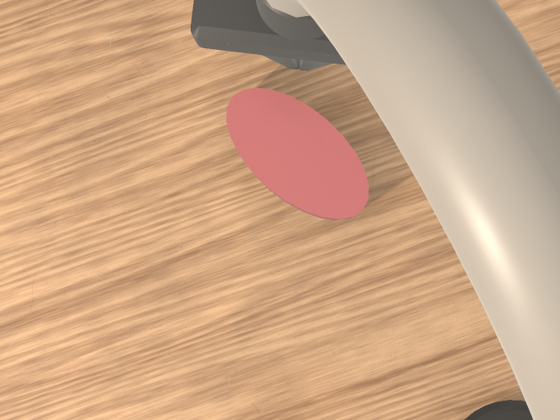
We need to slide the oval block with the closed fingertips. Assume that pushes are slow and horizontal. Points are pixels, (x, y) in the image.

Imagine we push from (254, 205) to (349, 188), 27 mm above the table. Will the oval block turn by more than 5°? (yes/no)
yes

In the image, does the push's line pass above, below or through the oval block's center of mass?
Below it

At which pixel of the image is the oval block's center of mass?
(297, 155)

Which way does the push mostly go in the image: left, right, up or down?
right
